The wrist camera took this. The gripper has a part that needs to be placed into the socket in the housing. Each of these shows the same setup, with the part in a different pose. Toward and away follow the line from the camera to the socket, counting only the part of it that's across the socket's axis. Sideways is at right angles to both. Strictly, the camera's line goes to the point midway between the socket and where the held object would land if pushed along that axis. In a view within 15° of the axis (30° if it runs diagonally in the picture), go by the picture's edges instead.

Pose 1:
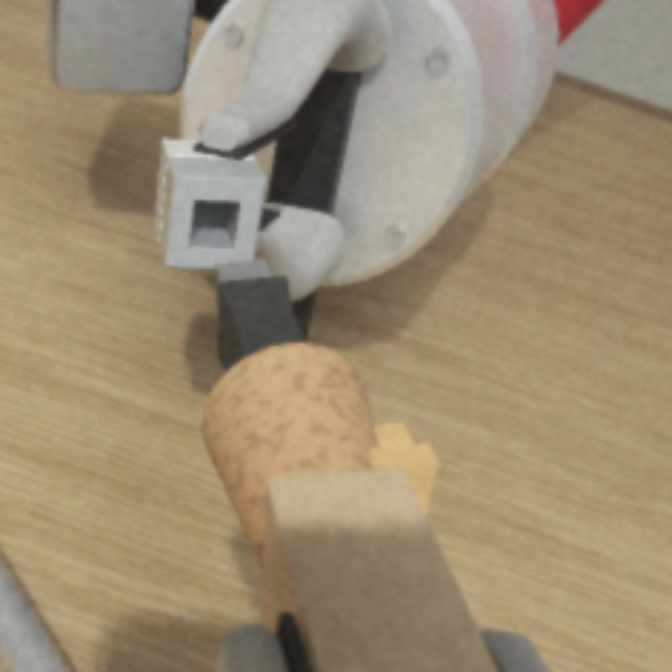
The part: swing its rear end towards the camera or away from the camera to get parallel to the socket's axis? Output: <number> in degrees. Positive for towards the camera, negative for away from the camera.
4
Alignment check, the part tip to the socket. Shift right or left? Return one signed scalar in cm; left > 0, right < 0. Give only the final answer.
0.0

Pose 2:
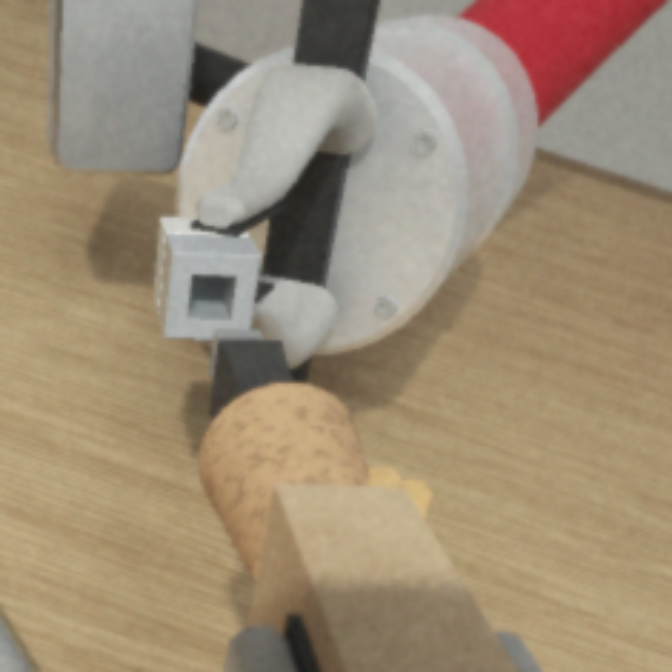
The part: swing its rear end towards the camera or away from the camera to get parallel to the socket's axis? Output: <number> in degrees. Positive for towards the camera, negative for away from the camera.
0
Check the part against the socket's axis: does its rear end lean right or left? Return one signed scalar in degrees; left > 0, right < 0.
0
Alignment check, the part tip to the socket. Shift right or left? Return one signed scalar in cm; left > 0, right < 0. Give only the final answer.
0.0

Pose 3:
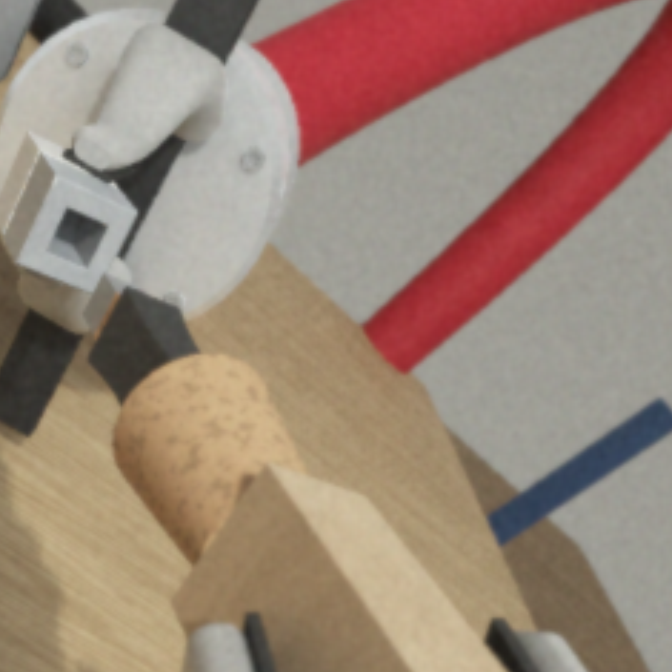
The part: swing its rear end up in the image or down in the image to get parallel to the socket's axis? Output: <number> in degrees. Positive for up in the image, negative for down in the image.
0
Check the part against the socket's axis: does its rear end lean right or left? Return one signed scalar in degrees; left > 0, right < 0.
0
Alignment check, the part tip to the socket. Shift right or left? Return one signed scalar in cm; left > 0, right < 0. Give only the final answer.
0.0

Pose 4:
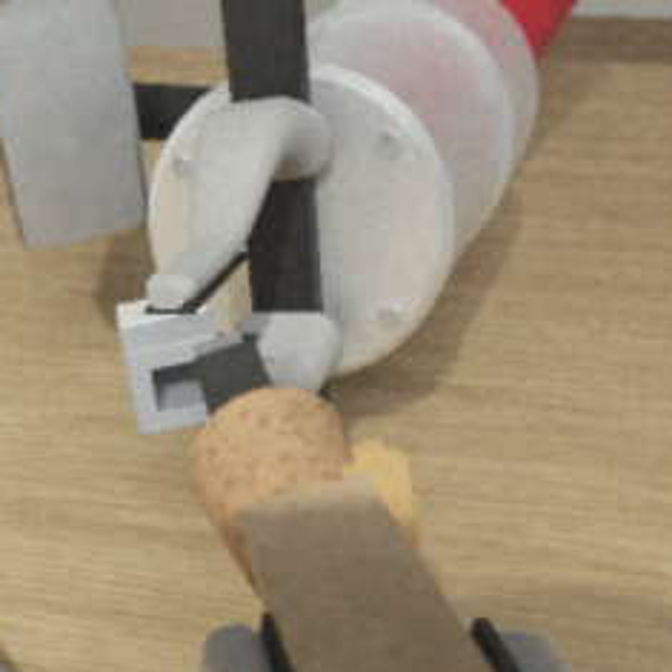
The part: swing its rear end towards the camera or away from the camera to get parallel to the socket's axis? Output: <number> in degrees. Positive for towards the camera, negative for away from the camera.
0
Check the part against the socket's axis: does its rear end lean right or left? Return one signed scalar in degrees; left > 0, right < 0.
-1
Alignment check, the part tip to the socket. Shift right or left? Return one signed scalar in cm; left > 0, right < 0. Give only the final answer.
0.7

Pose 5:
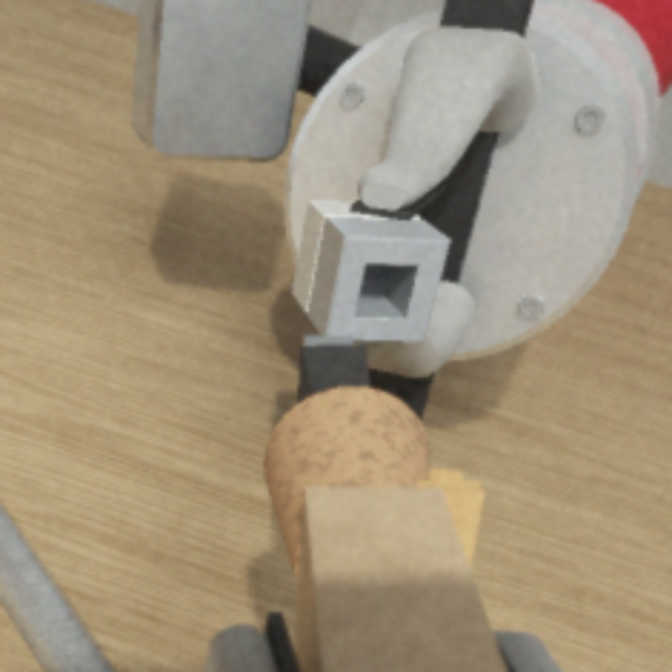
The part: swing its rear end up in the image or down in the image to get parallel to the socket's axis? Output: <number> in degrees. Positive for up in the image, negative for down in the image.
0
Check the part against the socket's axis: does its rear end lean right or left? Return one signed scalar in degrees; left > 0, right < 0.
10
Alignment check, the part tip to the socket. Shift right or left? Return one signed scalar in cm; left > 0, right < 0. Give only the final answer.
-0.7

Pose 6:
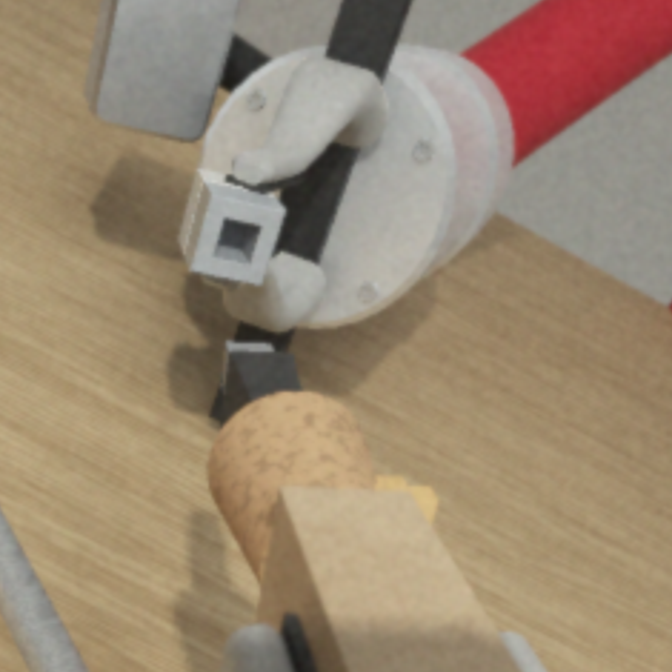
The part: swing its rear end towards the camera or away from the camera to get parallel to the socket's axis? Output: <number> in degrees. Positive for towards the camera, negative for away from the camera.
-3
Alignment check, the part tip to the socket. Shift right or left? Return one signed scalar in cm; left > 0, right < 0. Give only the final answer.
-0.7

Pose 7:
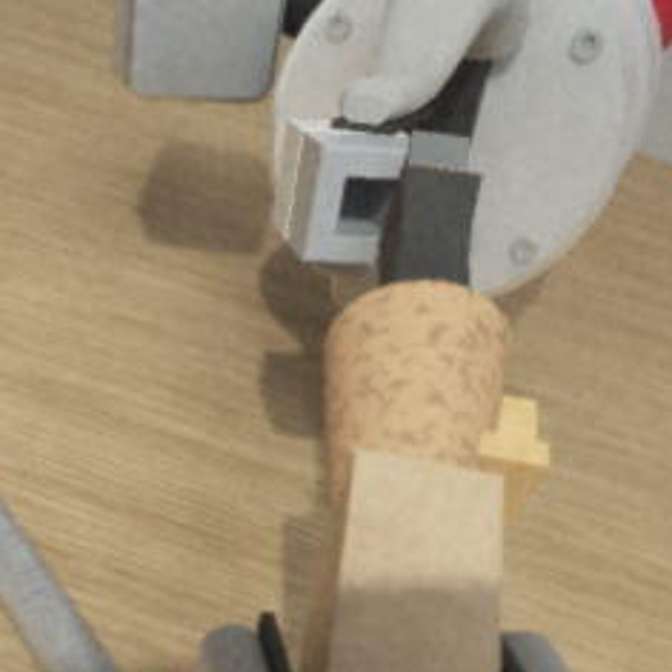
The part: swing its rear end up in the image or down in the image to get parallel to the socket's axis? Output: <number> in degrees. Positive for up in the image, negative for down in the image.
23
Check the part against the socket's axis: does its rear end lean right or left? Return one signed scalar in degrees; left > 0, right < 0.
15
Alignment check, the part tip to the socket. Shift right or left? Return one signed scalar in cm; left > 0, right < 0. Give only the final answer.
0.5

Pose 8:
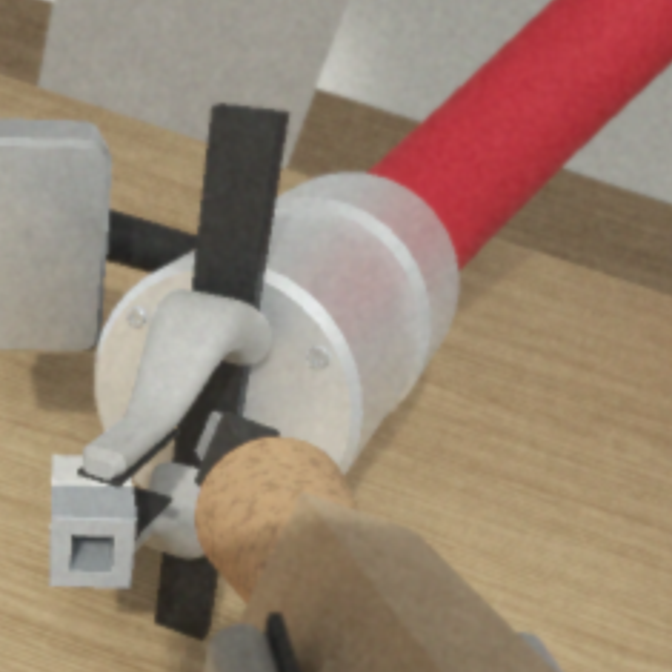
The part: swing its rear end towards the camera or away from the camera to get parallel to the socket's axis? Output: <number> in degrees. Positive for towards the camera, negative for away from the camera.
-11
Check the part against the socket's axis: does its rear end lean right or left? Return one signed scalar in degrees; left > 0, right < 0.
-3
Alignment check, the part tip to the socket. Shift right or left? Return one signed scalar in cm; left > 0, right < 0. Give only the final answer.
2.4
